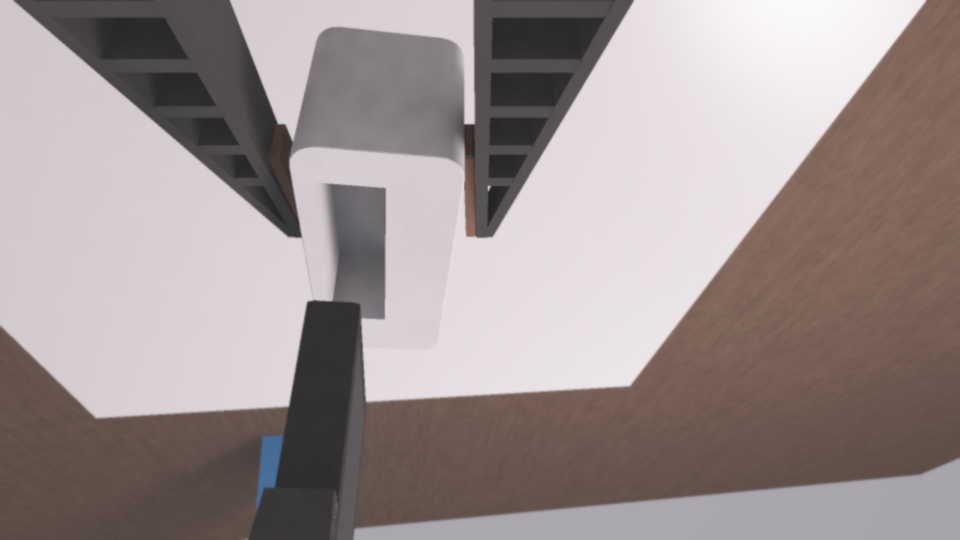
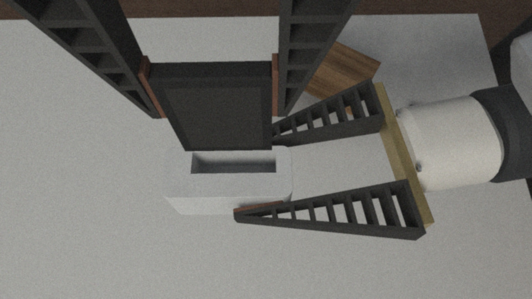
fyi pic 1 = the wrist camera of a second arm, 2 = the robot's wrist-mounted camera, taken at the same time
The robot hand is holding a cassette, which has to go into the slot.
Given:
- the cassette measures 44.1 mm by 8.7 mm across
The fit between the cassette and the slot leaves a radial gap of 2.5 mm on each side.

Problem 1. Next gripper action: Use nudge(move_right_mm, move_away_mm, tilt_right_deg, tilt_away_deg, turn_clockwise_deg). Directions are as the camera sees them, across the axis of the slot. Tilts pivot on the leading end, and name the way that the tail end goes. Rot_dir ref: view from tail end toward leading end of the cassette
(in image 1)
nudge(0.0, 0.0, 0, 0, 0)
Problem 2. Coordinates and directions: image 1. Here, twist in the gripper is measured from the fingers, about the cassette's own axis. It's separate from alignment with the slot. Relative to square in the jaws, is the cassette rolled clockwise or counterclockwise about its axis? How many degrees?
0°
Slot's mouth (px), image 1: (354, 261)
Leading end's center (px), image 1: (341, 357)
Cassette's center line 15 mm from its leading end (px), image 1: (332, 431)
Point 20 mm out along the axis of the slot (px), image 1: (343, 342)
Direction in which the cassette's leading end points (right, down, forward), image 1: [-0.02, -0.83, 0.56]
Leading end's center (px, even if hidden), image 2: (229, 143)
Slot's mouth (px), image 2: (233, 162)
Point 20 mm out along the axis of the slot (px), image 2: (229, 146)
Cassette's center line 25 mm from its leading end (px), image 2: (222, 118)
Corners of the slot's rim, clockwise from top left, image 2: (192, 152), (275, 151), (276, 172), (190, 173)
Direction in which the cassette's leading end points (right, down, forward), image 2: [0.02, 0.43, 0.90]
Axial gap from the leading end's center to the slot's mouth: 23.3 mm
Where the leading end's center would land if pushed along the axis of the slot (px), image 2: (233, 162)
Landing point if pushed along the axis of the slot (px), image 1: (354, 261)
